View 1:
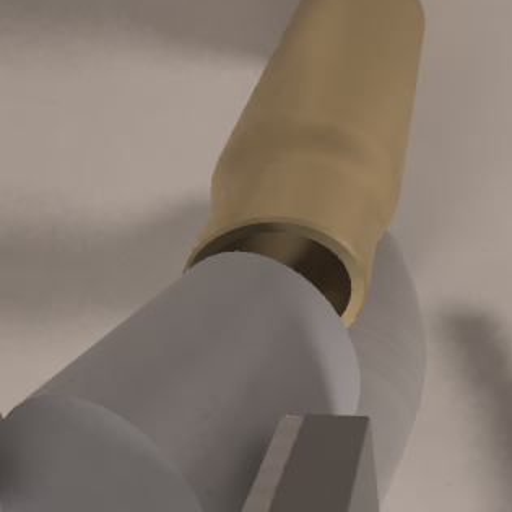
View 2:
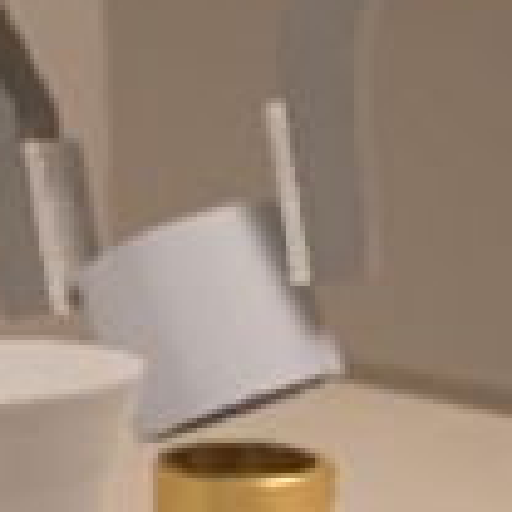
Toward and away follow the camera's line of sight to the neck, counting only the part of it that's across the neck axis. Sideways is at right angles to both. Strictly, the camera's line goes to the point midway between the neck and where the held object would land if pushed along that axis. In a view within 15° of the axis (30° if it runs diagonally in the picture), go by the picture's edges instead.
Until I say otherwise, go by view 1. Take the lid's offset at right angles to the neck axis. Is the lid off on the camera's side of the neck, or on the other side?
the other side
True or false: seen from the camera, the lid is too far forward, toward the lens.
False
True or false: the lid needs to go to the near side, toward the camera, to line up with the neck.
True
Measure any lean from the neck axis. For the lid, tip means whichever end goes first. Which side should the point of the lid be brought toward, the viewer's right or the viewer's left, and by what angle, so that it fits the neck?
The viewer's left, 26°
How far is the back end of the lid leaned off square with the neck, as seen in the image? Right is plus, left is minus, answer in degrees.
-26°
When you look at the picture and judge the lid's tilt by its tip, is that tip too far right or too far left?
The tip is too far right.
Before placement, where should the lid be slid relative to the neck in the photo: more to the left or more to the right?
It should be slid more to the left.
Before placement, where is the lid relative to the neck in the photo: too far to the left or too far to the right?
It's too far to the right.
